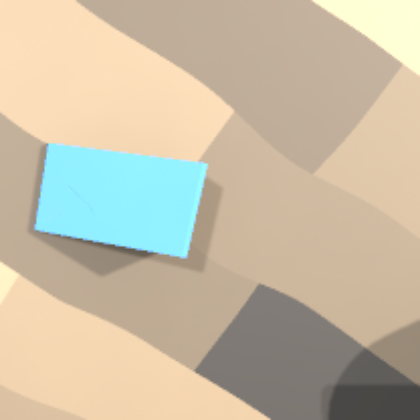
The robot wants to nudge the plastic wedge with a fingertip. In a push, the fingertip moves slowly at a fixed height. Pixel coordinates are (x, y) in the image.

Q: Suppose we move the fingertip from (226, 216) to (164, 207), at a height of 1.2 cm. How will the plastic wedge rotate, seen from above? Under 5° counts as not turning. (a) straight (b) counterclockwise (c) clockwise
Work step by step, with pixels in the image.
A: In the image, it goes mostly left.
The center of mass is at (132, 200).
The push's line passes through the center of mass.
Pushing left, through the center of mass, slides it with almost no turn.
Answer: a
